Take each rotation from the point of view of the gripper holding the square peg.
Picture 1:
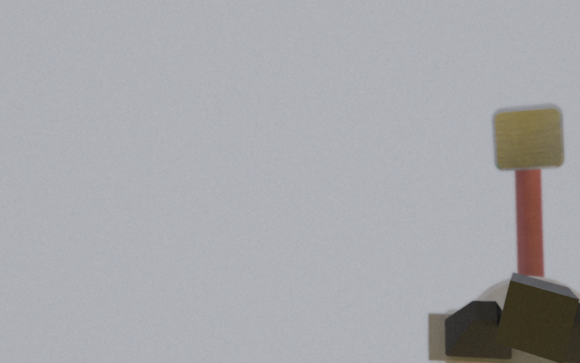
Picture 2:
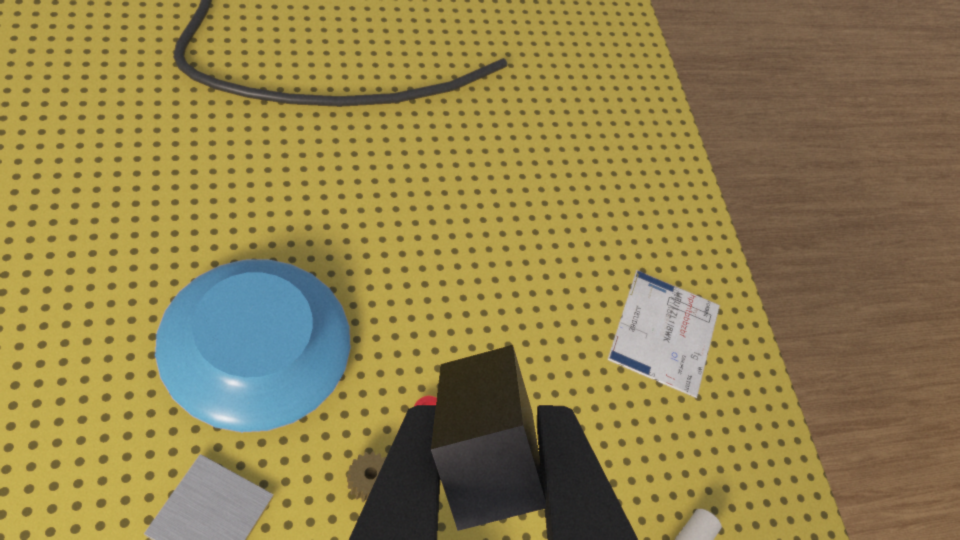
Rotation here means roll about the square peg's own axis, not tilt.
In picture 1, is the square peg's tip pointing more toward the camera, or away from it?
toward

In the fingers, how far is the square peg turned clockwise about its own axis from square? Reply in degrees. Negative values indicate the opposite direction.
-16
